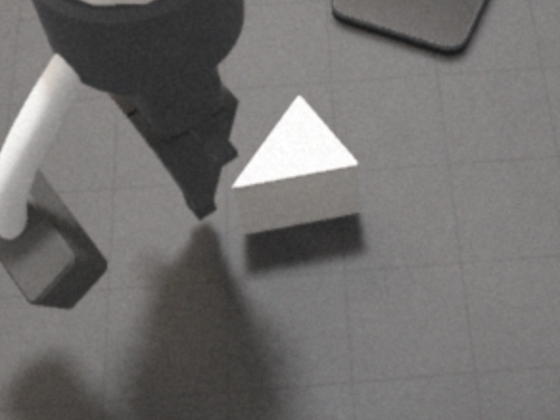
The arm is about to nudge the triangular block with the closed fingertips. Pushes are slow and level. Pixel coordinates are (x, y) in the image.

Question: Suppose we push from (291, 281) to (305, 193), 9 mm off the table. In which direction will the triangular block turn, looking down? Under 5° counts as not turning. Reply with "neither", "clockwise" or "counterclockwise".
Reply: neither
